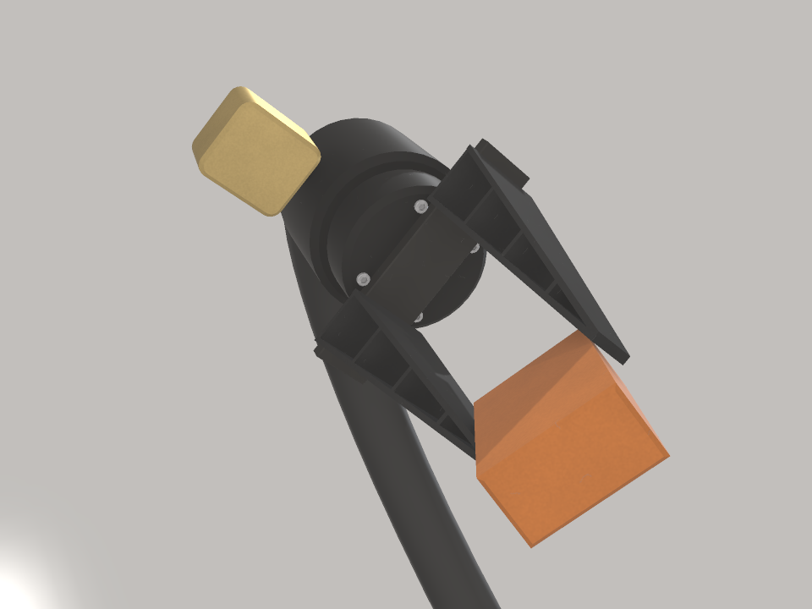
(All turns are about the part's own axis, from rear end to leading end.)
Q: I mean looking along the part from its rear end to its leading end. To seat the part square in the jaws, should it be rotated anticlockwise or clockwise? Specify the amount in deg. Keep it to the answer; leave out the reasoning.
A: Clockwise, 14°

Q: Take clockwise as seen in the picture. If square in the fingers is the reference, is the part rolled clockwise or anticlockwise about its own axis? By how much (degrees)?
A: Clockwise, 14°

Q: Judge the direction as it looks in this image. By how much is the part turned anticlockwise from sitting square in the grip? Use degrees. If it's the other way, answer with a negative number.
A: -14

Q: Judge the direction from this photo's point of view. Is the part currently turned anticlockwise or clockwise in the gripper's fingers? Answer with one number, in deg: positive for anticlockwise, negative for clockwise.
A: -14
